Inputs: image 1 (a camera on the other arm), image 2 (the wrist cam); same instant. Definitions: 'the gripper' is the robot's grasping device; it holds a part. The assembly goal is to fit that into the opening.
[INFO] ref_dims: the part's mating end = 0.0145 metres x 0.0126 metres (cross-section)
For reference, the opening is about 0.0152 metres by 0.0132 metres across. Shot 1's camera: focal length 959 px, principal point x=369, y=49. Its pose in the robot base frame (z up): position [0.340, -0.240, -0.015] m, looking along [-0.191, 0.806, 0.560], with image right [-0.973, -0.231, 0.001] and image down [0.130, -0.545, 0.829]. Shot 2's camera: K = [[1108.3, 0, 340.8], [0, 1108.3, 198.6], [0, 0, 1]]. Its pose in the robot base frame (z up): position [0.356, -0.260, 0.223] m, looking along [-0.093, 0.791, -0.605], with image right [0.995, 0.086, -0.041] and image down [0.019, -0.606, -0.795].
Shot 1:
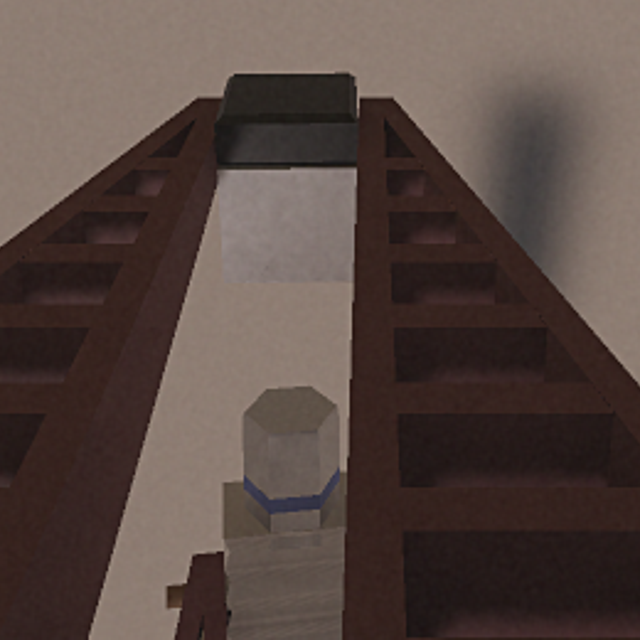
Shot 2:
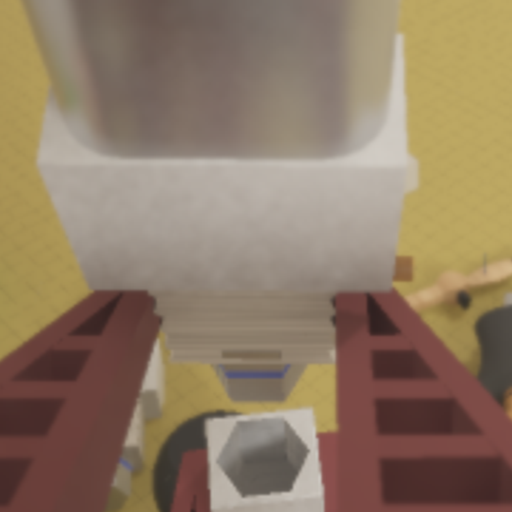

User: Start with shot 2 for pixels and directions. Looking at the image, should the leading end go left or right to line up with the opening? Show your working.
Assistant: Leading end at x=260, y=362, opening at x=263, y=455
Gap along the axis ≈ 27.5 mm
Pushed straight in, it lands at x=270, y=449
Its miss has a component of 8.0 px right
Scale that way ≈ 6.25 px/mm
Offset = 8.0 / 6.25 = 1.3 mm
=> Left

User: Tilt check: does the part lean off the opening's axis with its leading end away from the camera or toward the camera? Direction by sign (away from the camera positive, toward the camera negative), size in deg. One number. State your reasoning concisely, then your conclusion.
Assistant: Leading end at x=260, y=362
50 mm back along its center line: x=237, y=180
If it were straight, that would be at x=231, y=123
The difference has a component of 53.3 px toward the camera
At about 7.18 px/mm, that's 53.3 / 7.18 = 7.4 mm
Its tail end leans asin(7.4 / 50) = 9° that way, so its leading end points away from the camera
=> 9

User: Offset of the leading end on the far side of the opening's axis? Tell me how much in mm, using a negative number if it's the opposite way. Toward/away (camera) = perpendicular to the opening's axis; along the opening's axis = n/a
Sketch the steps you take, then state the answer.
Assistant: Shot 2: leading end at x=260, y=362, opening at x=263, y=455
Shot 1: leading end at x=290, y=408, opening at x=293, y=252
Let g be the gap along the axis, d the offset away from shot 2's camera, and s the offset to the right in shot 2
s ≈ 1.3 mm
In shot 2 it looks 12.9 mm out along the axis: 0.44 g + 0.9 d - 0.01 s = 12.9
In shot 1 it looks 22.9 mm out along the axis: 0.85 g - 0.52 d - 0.05 s = 22.9
Solving: g = 27.6 mm, d = 0.9 mm
=> 0.9

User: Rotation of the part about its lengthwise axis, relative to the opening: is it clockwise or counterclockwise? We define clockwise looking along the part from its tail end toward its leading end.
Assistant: Clockwise
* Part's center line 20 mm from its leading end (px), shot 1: x=293, y=526
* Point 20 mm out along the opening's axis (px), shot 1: x=297, y=371
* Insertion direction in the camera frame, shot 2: [0.00, 0.62, 0.78]
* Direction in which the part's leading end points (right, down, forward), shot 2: [-0.02, 0.50, 0.86]
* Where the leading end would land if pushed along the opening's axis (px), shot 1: x=285, y=248
